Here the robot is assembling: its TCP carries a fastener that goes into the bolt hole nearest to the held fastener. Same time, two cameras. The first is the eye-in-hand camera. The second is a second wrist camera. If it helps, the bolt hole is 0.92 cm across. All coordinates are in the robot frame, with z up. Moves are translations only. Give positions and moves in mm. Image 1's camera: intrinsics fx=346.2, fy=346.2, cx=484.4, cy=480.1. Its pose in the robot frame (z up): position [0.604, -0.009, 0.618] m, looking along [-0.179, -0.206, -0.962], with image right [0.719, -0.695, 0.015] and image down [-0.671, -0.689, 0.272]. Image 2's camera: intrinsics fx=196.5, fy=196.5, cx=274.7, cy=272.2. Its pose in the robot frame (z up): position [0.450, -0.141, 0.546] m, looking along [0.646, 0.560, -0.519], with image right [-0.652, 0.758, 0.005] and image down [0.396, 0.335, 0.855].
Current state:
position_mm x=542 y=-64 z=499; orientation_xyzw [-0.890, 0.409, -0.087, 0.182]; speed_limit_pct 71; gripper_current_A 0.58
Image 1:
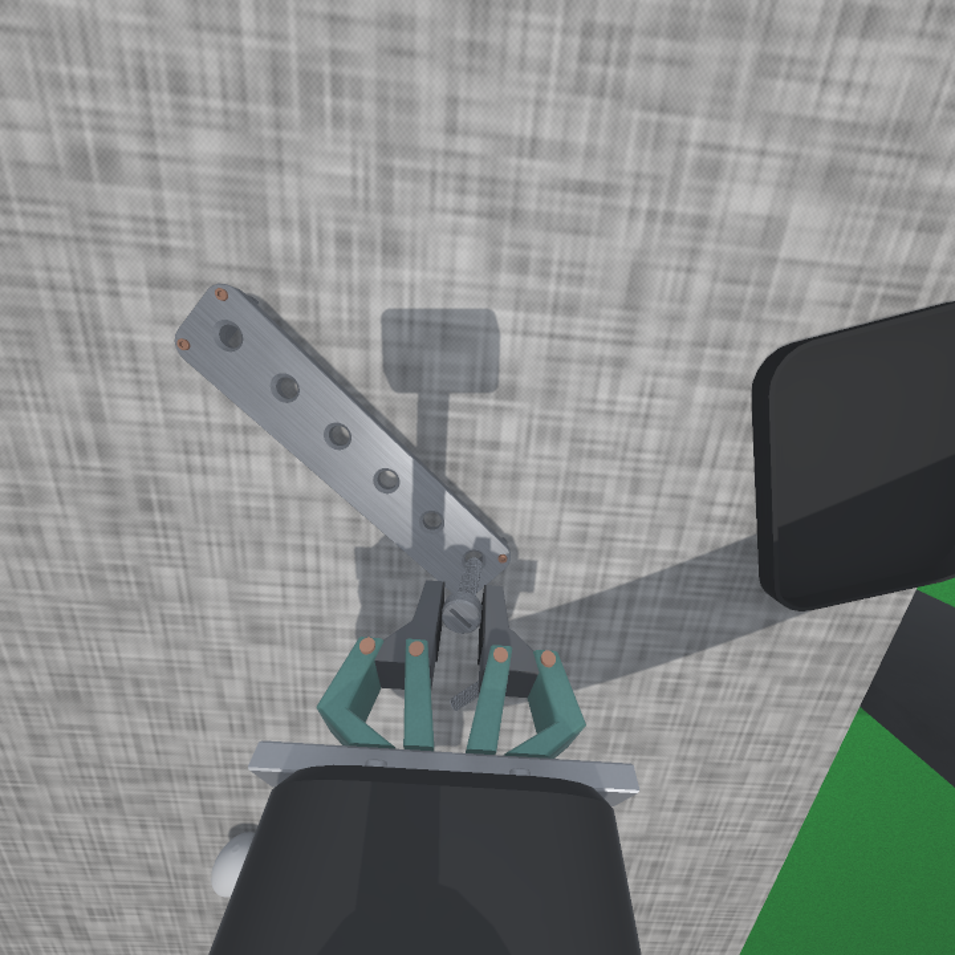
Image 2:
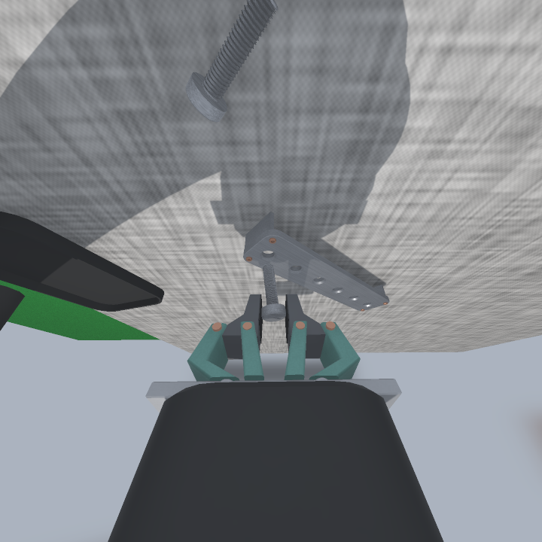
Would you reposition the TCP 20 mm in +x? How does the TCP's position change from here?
x=20 y=0 z=0
